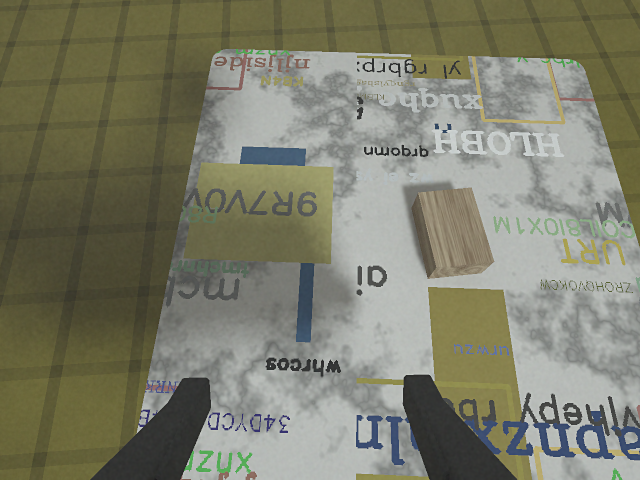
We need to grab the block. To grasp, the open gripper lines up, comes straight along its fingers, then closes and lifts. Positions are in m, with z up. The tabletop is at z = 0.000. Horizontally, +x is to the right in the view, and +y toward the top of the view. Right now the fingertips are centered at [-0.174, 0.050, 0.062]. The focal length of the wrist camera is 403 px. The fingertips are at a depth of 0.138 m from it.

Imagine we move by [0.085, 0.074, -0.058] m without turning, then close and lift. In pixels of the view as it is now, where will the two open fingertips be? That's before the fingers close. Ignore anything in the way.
[405, 255] and [525, 254]

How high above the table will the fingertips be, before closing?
0.005 m

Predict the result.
It's held firmly, and lifts cleanly.

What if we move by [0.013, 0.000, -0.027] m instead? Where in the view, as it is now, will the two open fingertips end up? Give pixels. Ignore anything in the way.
[258, 397] and [421, 394]

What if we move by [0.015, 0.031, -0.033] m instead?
[270, 324] and [417, 322]

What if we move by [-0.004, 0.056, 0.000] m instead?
[216, 242] and [380, 240]

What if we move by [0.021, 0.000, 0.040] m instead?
[255, 383] and [517, 380]
